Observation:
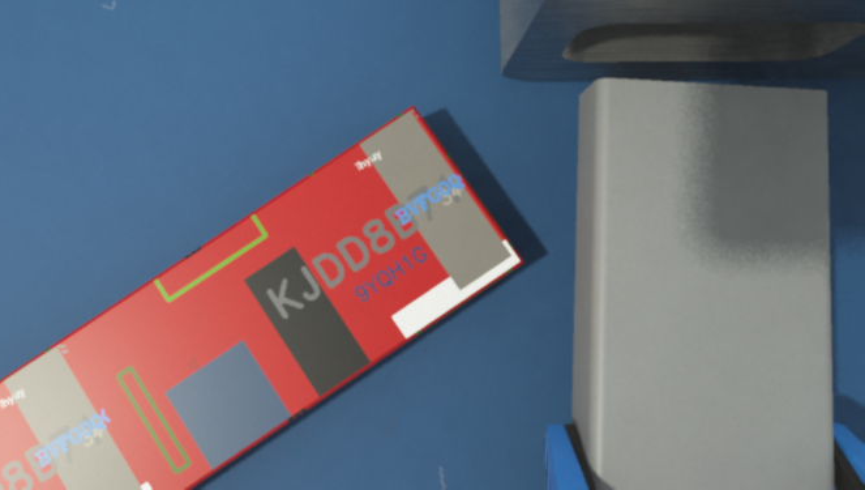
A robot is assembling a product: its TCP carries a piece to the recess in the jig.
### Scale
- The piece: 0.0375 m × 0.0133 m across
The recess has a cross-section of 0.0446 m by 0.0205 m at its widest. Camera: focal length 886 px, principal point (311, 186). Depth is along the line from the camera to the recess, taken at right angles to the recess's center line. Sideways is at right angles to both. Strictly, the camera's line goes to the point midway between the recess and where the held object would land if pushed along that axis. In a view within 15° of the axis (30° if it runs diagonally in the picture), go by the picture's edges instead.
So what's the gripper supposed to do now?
Swing the piece's rear end 3° right, pivoting on its tip. Move the piece 7 mm toward the camera. Then slide it straight in.
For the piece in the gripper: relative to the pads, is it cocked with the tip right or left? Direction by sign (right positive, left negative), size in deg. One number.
4
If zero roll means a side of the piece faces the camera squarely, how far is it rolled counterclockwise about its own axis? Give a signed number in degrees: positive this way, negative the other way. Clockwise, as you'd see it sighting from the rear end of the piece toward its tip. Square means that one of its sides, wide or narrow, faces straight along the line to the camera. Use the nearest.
-22
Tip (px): (698, 93)
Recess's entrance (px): (707, 43)
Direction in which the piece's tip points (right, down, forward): [0.07, -0.99, 0.15]
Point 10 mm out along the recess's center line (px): (711, 103)
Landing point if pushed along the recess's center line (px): (696, 55)
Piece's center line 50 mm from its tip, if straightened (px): (715, 395)
